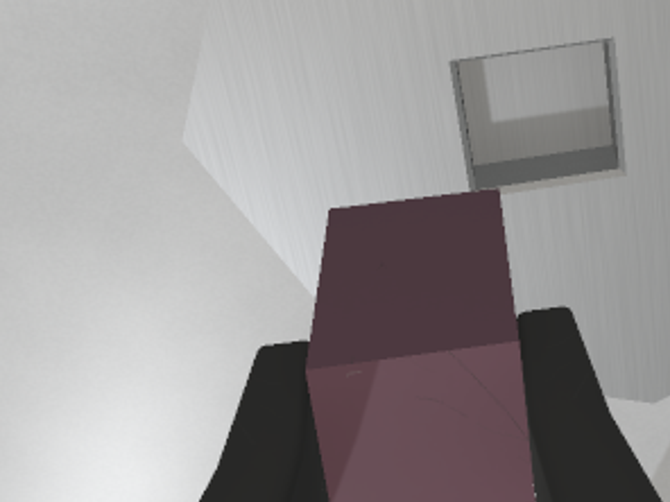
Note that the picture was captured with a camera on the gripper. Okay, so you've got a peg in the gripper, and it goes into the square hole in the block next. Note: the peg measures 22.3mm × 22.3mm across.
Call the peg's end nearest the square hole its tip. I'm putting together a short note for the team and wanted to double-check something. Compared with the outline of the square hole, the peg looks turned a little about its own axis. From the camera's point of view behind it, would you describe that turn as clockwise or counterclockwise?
Clockwise
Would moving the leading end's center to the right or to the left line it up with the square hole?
Right
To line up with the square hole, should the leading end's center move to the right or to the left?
Right
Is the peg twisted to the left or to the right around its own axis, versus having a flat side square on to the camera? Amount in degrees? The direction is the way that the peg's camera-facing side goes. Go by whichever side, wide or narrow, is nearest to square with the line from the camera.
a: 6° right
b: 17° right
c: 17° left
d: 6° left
d
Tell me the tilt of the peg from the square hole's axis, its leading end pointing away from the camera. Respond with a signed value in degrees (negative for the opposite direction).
5
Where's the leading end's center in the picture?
(424,270)
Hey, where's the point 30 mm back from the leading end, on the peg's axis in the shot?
(425,422)
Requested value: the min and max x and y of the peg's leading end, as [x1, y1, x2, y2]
[329, 187, 513, 349]
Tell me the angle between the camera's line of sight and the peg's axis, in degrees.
33°
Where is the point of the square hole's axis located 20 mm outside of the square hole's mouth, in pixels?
(554,188)
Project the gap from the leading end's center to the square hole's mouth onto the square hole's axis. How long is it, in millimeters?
35 mm
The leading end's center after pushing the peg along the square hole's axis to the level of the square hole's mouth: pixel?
(422,133)
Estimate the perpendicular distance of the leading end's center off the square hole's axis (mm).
19 mm
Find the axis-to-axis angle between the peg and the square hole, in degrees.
5°
